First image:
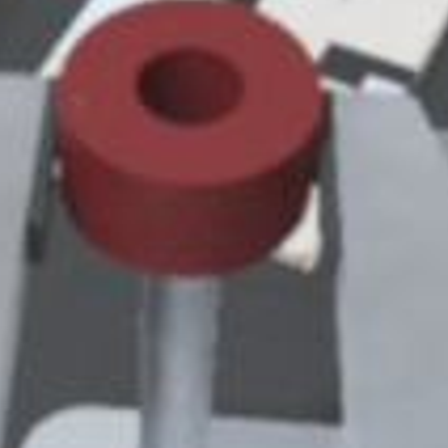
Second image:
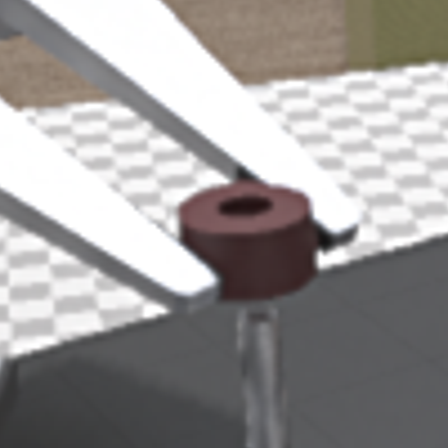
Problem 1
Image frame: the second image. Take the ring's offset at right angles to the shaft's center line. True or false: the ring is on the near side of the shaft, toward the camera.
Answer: False
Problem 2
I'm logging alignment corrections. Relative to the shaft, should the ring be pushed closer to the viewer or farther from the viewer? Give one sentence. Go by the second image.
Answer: It should be pushed closer to the viewer.
